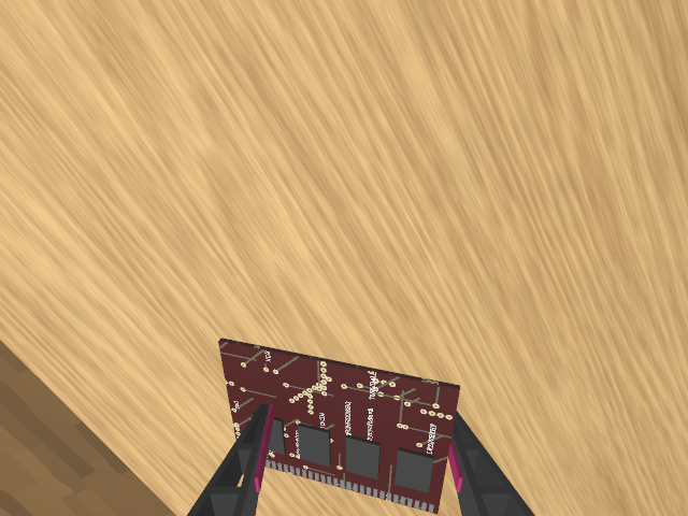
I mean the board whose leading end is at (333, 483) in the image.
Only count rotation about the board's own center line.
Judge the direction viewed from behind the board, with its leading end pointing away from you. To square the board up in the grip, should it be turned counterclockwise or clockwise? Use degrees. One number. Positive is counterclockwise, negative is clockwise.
16

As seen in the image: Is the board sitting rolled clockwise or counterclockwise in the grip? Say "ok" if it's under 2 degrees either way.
Clockwise

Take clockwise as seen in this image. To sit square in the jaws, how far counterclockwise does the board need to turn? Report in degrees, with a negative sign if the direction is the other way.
16

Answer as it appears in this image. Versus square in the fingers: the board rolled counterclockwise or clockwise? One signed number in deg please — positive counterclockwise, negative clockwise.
-16
